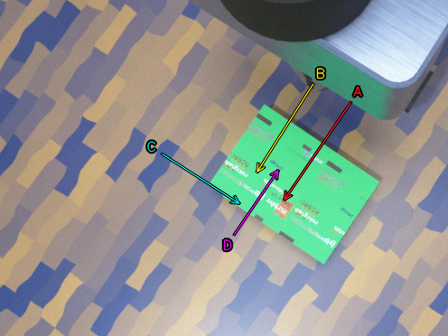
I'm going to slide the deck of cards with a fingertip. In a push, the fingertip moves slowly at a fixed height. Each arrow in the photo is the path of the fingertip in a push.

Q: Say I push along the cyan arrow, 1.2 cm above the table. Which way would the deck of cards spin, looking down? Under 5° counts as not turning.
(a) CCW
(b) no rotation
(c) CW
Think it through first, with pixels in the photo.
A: The push goes from (162, 153) to (238, 203).
In the photo, it goes mostly right.
The center of mass is at (294, 185).
The push's line passes below the center of mass.
Pushing right, below the center of mass, turns it counterclockwise.
Answer: a
